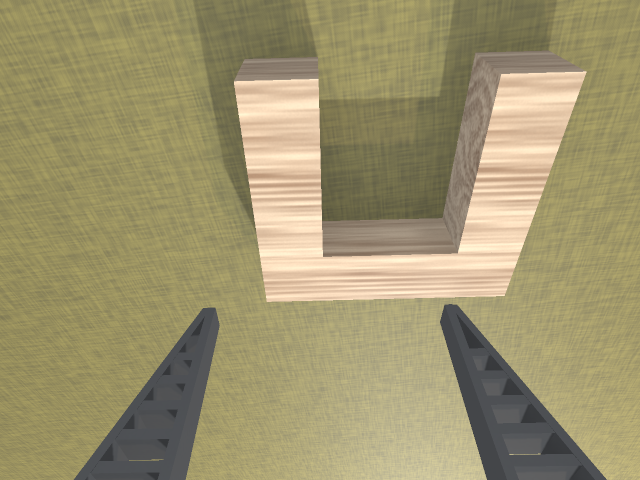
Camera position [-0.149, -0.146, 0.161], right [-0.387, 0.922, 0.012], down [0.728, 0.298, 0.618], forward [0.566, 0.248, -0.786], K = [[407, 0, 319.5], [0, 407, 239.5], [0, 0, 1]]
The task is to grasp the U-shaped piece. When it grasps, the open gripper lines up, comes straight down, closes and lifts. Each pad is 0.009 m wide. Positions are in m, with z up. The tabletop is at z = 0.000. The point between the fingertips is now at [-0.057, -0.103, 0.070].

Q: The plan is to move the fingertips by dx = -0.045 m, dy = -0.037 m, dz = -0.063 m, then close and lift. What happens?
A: It's held firmly, and lifts cleanly.
